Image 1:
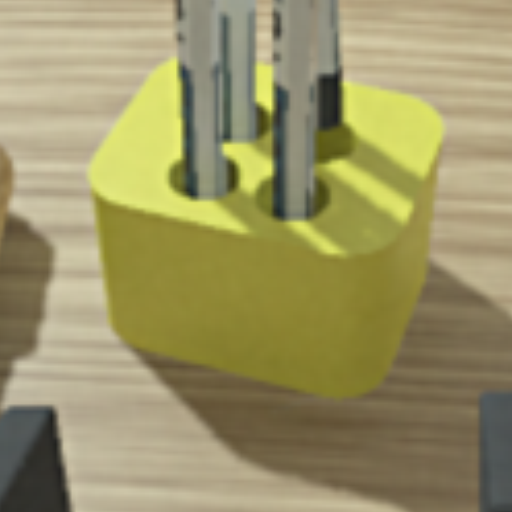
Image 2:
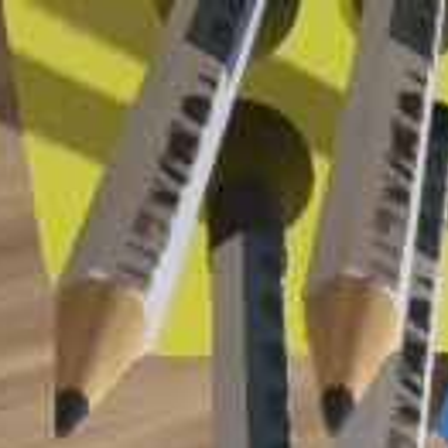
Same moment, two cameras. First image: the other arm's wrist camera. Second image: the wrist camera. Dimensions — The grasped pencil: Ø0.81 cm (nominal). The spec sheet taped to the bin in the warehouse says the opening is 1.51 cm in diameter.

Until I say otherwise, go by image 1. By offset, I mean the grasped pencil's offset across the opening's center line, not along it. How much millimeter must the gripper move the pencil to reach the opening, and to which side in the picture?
0.6 mm to the left
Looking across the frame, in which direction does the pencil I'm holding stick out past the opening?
To the right.
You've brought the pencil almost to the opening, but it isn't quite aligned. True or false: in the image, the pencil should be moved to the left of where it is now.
True
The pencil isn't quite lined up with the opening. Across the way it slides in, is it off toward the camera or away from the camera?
away
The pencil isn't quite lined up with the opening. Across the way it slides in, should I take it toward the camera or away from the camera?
toward
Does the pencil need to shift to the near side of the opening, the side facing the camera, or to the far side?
near
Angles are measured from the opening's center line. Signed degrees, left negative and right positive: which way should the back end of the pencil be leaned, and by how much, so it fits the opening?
+5°
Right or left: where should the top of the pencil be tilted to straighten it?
right
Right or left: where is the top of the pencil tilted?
left
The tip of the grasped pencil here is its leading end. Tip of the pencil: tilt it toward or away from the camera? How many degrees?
Away, 7°
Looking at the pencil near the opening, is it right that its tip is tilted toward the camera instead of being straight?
Yes
